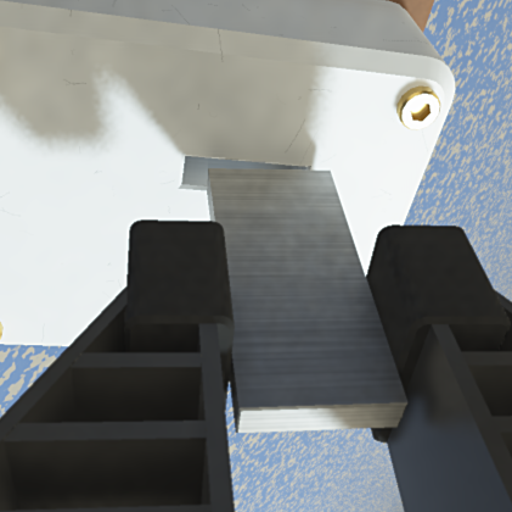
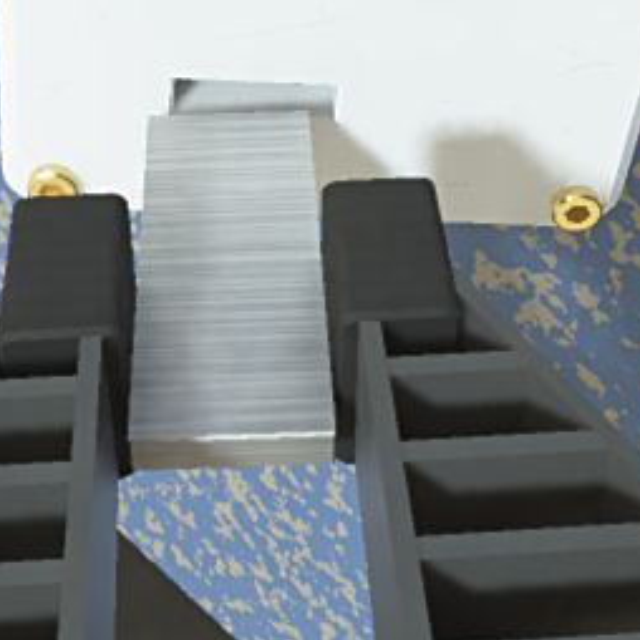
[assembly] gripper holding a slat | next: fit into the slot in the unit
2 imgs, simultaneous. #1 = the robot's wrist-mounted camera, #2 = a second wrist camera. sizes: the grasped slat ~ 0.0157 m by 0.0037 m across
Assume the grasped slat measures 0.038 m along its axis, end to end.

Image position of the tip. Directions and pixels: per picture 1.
(268,180)
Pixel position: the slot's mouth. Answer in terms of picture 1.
(244,177)
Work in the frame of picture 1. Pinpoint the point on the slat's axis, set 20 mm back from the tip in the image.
(292,286)
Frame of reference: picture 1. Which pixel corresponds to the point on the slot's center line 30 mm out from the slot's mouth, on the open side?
(281,338)
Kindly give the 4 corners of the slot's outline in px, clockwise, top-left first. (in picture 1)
(185,157), (307,168), (300,195), (181,186)
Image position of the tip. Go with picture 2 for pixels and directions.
(228,126)
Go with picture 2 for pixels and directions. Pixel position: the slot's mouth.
(255,100)
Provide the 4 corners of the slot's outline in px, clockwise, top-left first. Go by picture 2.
(174,80), (339,88), (334,120), (172,113)
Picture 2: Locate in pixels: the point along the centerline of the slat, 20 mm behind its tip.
(230,278)
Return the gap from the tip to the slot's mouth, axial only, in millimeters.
2.5
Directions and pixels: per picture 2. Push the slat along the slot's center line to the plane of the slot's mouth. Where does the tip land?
(228,109)
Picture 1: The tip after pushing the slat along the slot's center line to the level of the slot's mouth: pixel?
(265,170)
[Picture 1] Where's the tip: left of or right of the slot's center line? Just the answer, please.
right
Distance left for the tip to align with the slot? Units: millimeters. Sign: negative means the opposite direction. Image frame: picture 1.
+2.9
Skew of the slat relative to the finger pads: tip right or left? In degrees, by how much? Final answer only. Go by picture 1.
1.4° left
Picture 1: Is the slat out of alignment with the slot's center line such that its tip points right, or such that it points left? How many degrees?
1.4° right
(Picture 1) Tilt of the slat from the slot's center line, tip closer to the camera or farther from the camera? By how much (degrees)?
1.7° closer
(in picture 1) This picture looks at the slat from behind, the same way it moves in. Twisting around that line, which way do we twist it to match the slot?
Clockwise.
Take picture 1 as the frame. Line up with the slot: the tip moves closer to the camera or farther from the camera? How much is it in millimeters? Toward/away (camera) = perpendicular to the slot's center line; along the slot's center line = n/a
0.2 mm farther
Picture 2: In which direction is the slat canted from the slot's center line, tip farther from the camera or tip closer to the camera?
farther
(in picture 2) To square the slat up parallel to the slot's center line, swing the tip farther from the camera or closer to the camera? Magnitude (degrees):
2.0° closer
